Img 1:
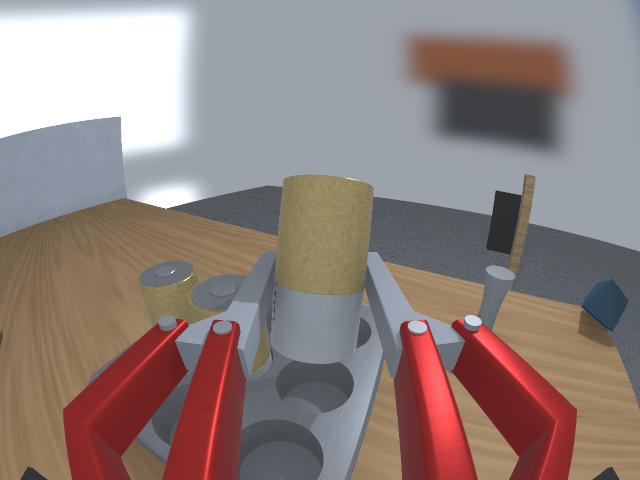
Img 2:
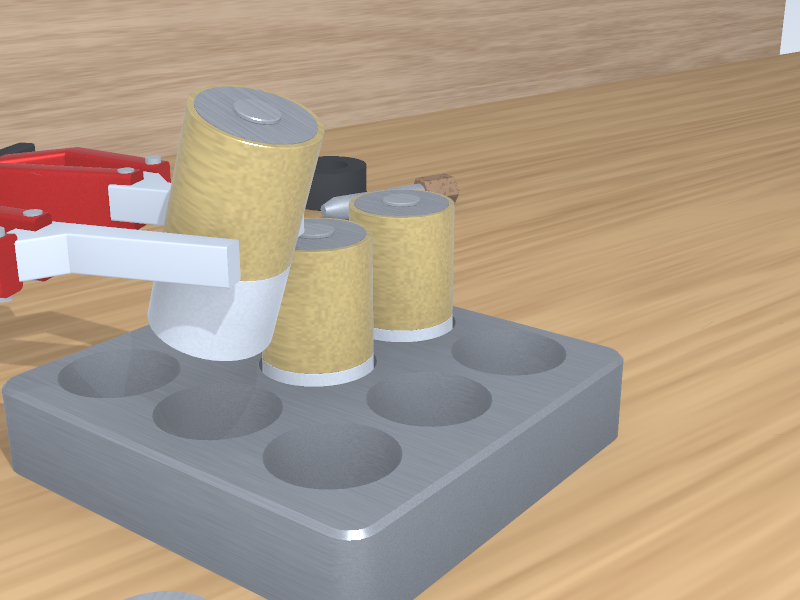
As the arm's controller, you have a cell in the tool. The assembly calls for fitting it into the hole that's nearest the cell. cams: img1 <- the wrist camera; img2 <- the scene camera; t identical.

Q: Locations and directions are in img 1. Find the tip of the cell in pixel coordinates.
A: (313, 344)

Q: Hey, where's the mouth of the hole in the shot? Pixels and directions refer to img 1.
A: (314, 382)

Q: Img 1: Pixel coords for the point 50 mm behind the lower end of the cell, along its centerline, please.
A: (325, 214)

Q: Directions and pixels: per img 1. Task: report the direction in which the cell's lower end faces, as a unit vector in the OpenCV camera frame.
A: [-0.09, 0.99, 0.04]

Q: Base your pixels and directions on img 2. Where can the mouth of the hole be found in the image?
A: (218, 410)

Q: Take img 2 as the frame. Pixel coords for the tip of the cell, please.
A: (210, 324)

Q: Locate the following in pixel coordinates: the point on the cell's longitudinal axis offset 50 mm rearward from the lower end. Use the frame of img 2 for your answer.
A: (247, 155)

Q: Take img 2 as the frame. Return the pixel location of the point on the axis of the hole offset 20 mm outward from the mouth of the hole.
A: (213, 341)

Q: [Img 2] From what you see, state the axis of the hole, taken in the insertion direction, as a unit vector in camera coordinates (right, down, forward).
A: [0.00, 0.94, 0.35]

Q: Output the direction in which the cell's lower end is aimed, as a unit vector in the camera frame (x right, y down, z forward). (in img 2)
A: [-0.26, 0.82, 0.50]

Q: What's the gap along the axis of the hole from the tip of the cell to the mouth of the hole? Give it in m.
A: 0.0248 m

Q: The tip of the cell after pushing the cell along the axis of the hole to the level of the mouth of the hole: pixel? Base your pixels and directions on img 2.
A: (216, 409)

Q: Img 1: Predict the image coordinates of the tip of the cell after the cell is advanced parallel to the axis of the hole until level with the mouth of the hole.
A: (314, 383)

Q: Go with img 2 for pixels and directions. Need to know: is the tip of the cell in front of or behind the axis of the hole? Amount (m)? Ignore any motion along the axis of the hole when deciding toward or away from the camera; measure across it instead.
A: behind, 0.0006 m

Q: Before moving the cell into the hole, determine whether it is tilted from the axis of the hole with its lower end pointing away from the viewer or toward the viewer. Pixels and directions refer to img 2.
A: away
